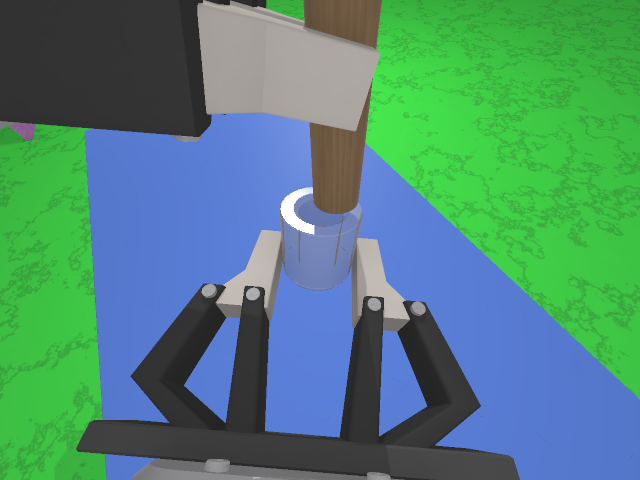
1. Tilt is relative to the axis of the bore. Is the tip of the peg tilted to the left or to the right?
The tip is tilted to the right.
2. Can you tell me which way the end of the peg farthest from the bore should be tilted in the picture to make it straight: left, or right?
Right
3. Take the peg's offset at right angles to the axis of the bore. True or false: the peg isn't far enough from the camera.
True
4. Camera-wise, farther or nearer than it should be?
Nearer
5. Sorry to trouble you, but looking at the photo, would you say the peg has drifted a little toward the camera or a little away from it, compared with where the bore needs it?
toward
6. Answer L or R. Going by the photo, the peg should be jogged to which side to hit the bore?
L
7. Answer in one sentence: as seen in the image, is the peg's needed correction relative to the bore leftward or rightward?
Its needed correction is leftward.
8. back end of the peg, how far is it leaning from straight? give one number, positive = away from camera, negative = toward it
-4°
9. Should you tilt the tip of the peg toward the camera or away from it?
toward
